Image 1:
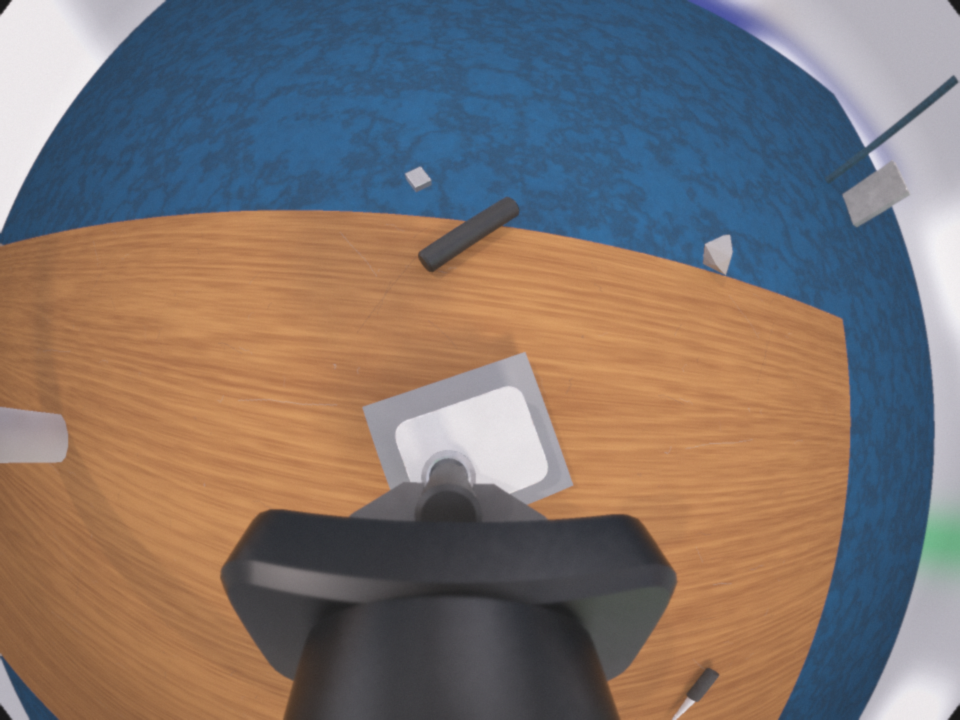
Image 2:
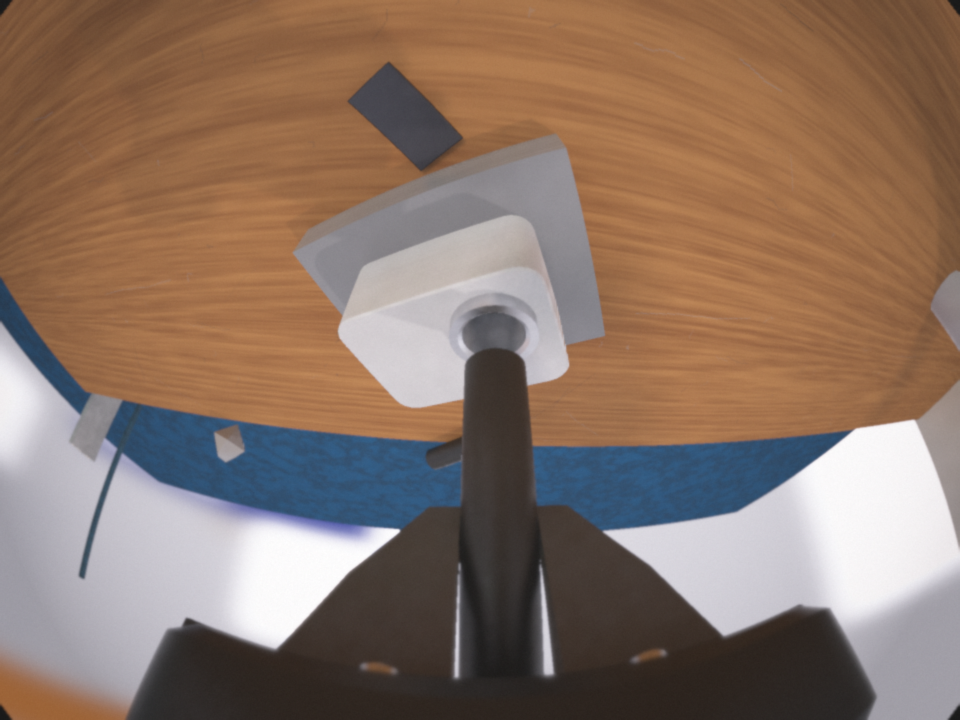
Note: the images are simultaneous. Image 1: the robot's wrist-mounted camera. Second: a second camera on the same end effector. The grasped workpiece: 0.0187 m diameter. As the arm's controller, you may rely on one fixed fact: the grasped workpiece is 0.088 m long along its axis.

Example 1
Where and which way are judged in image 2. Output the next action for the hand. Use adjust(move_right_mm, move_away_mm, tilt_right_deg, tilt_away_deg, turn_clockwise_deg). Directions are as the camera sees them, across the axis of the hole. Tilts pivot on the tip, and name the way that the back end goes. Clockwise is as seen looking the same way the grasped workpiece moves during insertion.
adjust(0.0, 0.1, 0, -2, 0)
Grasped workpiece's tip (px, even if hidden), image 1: [448, 480]
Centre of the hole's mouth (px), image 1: [448, 477]
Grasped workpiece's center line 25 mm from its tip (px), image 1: [448, 487]
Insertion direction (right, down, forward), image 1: [-0.09, 0.18, 0.98]
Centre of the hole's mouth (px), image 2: [494, 339]
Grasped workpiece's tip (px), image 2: [494, 363]
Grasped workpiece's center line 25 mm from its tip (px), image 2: [497, 436]
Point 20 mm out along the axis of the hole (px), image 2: [495, 389]
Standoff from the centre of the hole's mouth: 10.5 mm
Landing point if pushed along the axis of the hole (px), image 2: [494, 339]
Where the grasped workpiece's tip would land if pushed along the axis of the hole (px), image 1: [448, 478]
